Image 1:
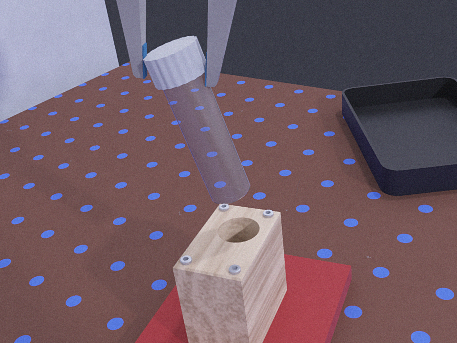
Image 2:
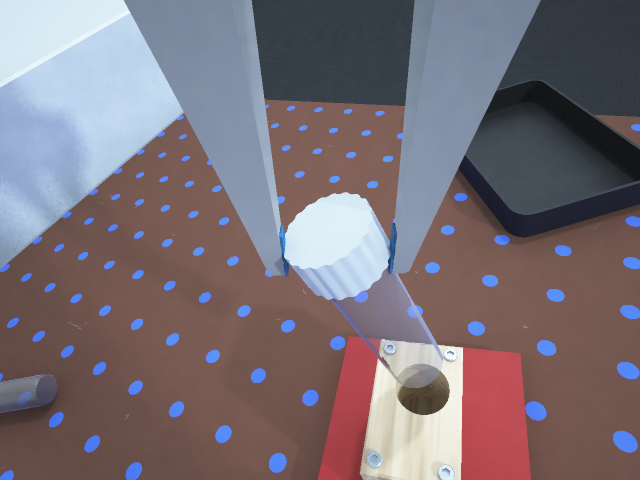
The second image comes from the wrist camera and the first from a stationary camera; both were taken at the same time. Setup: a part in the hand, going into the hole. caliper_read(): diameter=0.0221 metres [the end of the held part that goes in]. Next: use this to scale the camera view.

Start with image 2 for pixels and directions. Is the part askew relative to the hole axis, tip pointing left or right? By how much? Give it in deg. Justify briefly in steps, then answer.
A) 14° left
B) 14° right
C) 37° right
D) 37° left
Tip at [416, 362]
50 mm back along its center line: [371, 296]
If it were straight, that would be at [407, 288]
The difference has a component of 37.3 px left
At about 3.11 px/mm, that's 37.3 / 3.11 = 12.0 mm
Its upper end leans asin(12.0 / 50) = 14° that way, so its tip points right
So: B
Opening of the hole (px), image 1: [238, 229]
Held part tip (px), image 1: [231, 193]
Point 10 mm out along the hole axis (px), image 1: [236, 214]
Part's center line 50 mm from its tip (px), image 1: [197, 112]
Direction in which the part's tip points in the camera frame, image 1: [0.35, 0.83, 0.44]
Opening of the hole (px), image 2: [422, 388]
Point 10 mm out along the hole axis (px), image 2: [421, 378]
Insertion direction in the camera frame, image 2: [0.21, 0.68, 0.70]
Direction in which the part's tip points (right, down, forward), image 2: [0.44, 0.62, 0.64]
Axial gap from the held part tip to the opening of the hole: 24.1 mm
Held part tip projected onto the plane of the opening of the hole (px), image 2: [419, 388]
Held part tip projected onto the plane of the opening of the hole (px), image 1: [236, 229]
